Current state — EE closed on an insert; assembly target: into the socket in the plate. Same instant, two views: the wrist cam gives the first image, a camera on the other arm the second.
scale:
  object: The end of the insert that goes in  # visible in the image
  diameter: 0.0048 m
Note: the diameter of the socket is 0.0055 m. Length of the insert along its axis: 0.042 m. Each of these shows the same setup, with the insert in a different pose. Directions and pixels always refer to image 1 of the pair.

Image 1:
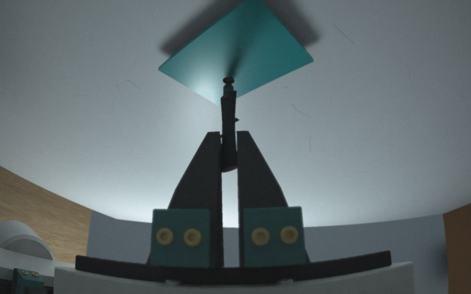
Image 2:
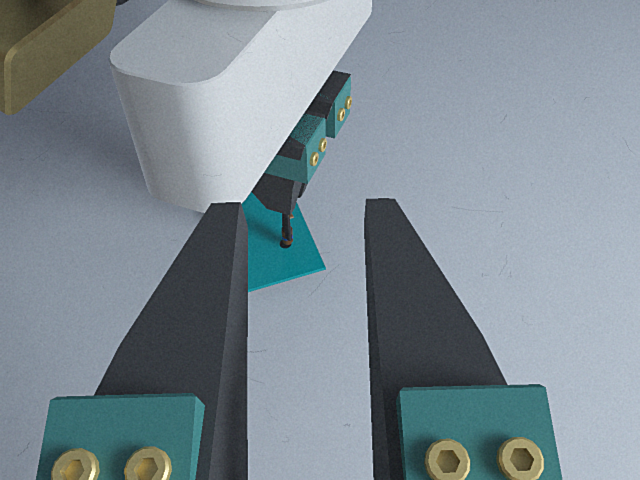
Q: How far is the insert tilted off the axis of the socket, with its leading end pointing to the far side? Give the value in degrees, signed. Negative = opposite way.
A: +2
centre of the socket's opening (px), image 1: [228, 80]

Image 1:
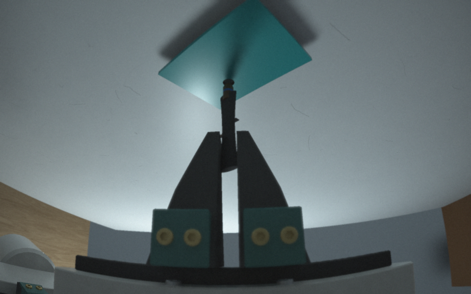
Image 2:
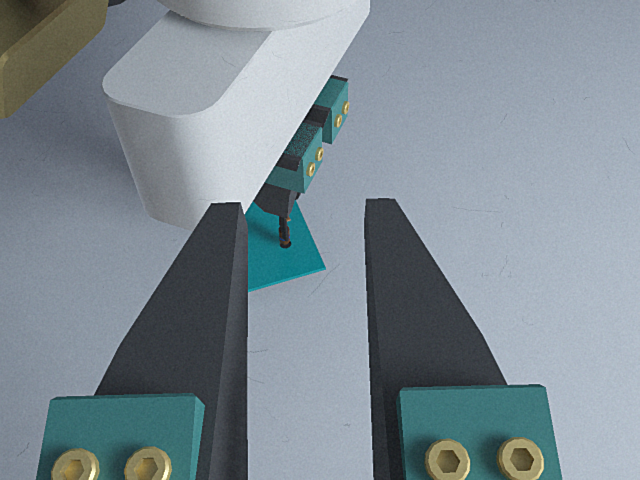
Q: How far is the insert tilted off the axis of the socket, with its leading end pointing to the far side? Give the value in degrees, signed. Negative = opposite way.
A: 0
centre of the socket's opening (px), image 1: [228, 82]

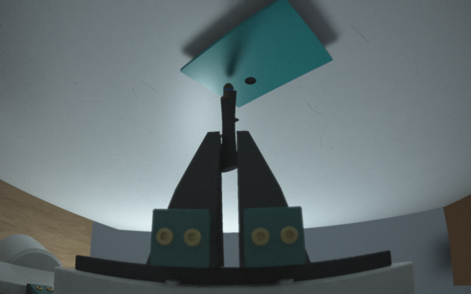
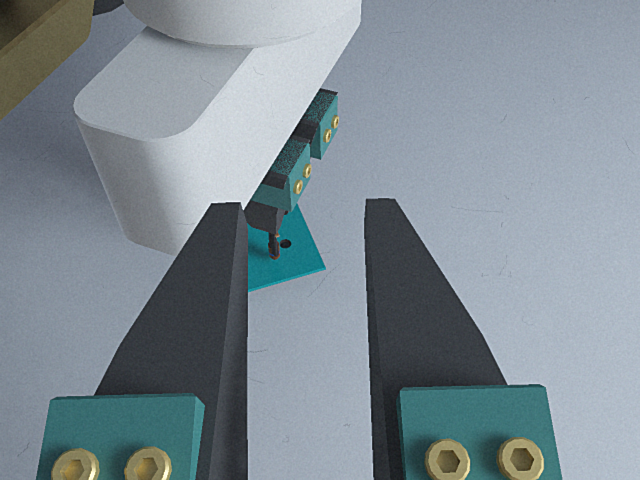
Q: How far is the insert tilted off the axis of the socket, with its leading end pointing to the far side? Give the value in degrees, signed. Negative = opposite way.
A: 0
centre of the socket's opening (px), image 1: [250, 80]

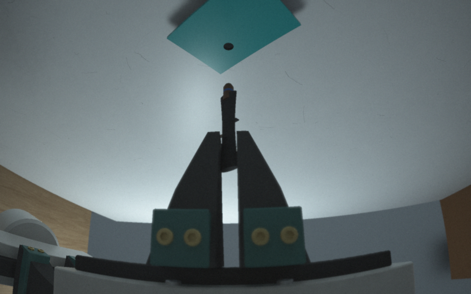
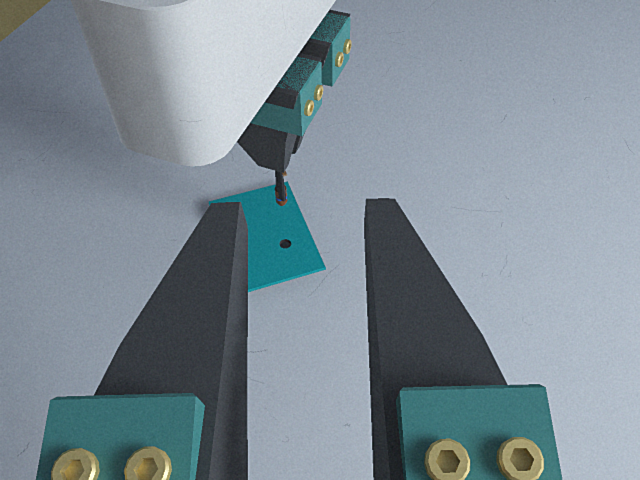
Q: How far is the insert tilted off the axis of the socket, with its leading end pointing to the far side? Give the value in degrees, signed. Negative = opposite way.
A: 0
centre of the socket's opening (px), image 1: [228, 46]

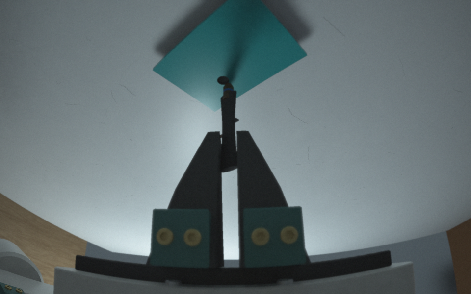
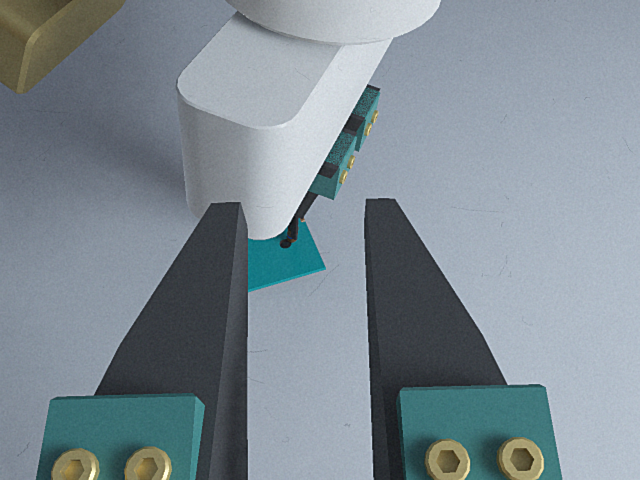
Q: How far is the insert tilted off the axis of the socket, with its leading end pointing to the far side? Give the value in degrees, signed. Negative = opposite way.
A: -7
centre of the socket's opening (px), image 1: [223, 80]
